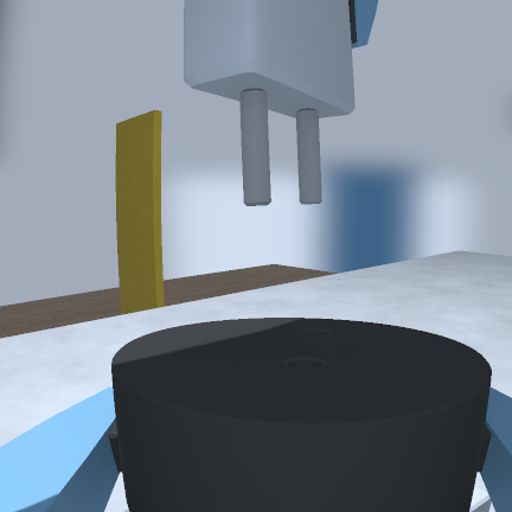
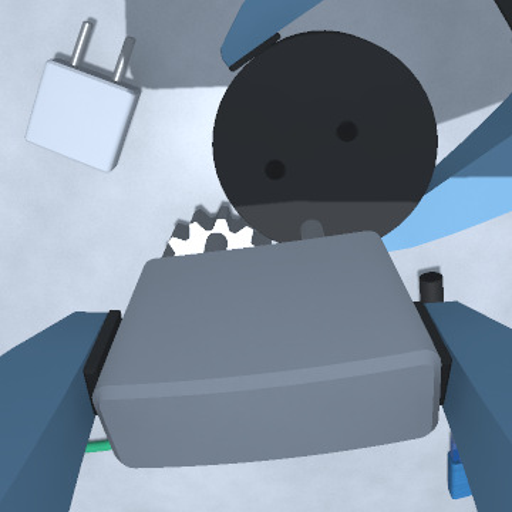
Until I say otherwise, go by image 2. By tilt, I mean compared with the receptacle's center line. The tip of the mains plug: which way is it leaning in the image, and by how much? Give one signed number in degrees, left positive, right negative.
5°

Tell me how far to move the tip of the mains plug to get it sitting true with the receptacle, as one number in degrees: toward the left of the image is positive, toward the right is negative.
-5°

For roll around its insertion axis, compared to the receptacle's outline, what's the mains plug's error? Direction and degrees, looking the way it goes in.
Clockwise 22°

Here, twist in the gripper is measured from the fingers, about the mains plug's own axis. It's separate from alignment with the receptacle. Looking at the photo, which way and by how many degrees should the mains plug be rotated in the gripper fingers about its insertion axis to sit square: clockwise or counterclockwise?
clockwise, 6°

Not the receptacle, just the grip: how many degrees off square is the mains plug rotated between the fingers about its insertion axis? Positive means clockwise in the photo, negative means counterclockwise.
-6°

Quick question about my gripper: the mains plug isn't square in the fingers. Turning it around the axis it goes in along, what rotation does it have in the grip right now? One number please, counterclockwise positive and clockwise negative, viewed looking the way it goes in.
6°

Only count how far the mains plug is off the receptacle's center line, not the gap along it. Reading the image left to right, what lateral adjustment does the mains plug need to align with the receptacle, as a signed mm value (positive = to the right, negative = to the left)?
+8.2 mm

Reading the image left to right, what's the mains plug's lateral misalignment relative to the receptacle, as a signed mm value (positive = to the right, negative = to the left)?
-8.2 mm

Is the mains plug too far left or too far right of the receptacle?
left

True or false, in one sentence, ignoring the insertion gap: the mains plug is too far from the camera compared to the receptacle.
True, it is too far from the camera.

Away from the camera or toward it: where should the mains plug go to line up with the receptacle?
Toward it
